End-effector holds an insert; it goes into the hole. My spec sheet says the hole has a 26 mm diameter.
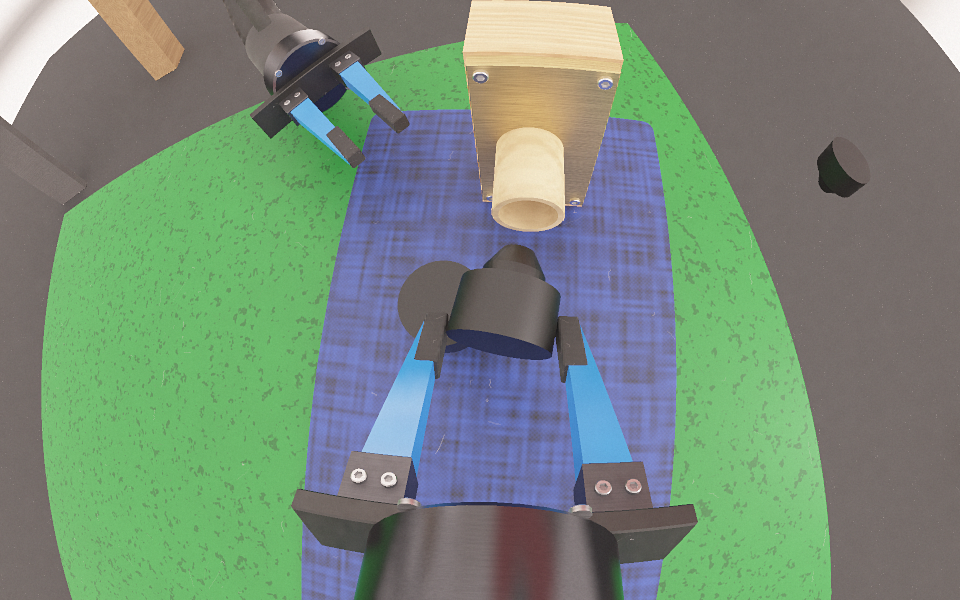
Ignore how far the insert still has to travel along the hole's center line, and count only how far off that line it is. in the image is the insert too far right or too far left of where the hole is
too far left
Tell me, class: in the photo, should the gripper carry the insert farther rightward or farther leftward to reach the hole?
It should carry it farther rightward.
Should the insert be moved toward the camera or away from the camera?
away from the camera
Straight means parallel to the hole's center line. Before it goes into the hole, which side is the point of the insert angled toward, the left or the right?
It's angled toward the right.
